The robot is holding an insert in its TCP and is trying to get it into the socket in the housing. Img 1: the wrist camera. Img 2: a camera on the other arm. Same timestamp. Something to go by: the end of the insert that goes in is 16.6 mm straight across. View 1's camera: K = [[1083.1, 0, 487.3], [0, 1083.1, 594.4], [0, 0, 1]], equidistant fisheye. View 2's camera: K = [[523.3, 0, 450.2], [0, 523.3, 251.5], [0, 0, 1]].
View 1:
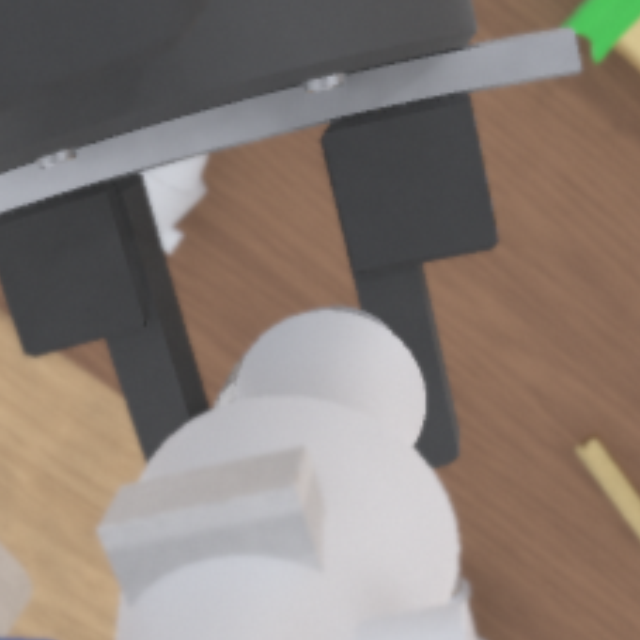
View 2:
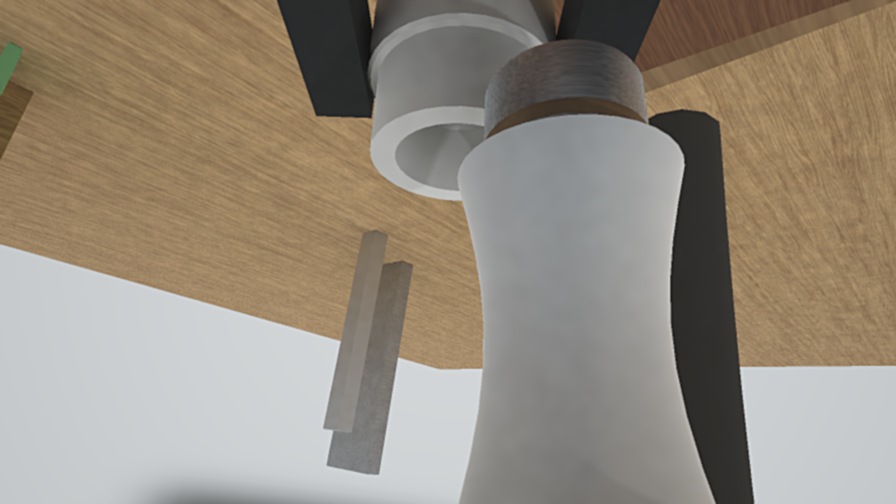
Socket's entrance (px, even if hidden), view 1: (288, 489)
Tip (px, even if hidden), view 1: (339, 368)
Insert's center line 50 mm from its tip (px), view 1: (282, 585)
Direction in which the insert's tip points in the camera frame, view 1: [-0.03, -0.54, 0.84]
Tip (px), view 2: (561, 94)
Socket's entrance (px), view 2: (459, 160)
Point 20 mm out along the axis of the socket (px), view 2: (453, 303)
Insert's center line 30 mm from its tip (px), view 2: (575, 375)
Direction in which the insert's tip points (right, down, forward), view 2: [0.04, -0.93, 0.37]
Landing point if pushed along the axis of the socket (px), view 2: (561, 92)
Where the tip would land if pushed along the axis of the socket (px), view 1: (339, 367)
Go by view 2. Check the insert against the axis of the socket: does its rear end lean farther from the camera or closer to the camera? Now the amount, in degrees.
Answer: Closer, 1°
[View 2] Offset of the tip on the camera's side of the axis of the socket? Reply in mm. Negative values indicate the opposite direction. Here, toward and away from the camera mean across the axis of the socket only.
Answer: 14
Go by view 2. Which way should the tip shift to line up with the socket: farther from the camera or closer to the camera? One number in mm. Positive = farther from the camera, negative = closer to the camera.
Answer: 14
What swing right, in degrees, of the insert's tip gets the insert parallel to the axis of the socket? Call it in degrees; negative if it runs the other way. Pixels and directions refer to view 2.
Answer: 0
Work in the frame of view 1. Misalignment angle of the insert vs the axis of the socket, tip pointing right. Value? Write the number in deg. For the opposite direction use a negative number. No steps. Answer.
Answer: 0
